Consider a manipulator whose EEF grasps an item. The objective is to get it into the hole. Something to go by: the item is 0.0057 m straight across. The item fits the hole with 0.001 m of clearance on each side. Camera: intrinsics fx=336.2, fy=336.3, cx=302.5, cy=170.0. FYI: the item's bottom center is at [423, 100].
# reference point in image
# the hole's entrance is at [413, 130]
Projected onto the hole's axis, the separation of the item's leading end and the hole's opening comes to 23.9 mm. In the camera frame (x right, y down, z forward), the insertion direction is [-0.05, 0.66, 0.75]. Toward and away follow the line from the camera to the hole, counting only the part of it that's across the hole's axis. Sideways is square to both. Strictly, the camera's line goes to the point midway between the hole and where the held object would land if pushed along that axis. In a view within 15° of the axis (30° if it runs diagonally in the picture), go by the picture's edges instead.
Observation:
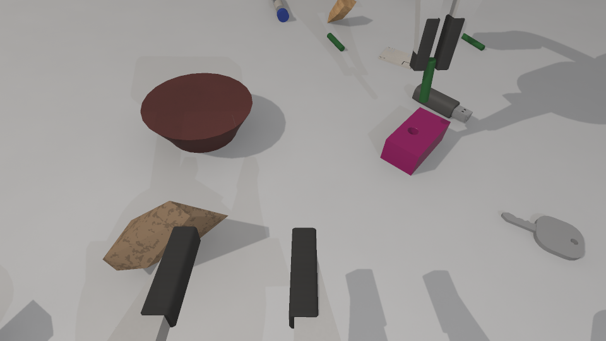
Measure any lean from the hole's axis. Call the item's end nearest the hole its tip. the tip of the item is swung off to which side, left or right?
right
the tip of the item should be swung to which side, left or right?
left
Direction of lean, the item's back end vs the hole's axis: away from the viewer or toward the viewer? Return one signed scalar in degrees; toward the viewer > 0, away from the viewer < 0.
6
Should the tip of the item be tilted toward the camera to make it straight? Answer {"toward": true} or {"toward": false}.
{"toward": true}
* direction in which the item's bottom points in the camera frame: [0.12, 0.64, 0.76]
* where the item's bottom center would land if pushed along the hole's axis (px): [412, 129]
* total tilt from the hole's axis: 10°
